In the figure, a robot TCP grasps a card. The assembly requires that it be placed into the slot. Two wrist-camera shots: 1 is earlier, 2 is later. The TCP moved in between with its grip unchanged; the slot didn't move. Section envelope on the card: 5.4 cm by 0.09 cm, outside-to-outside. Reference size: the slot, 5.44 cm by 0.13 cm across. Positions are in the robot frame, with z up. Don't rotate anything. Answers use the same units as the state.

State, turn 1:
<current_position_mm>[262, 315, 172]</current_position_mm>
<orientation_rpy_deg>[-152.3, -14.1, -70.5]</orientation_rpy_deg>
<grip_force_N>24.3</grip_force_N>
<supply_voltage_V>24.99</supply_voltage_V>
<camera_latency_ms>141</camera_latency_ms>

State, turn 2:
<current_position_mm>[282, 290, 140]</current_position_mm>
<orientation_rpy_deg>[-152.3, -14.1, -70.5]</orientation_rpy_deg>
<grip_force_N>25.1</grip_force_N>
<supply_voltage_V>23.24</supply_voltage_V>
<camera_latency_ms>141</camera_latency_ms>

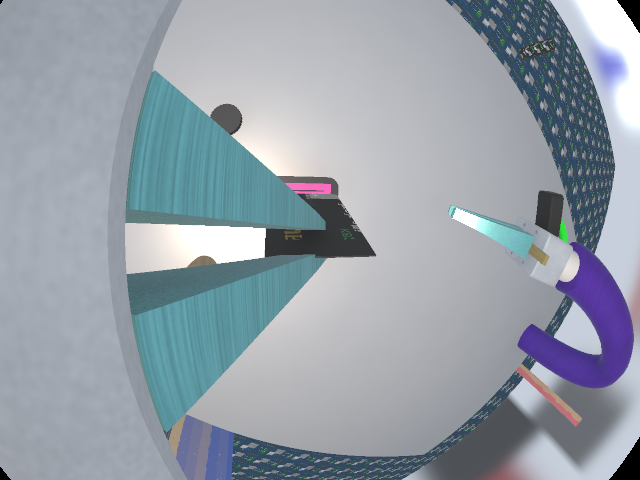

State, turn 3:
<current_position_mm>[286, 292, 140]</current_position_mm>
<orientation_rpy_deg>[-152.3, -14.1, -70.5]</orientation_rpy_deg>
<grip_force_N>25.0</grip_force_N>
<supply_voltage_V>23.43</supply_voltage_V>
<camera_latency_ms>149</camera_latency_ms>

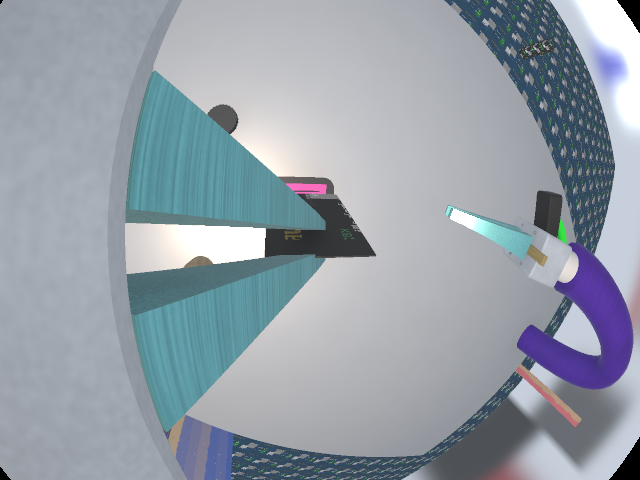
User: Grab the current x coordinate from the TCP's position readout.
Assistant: 286 mm
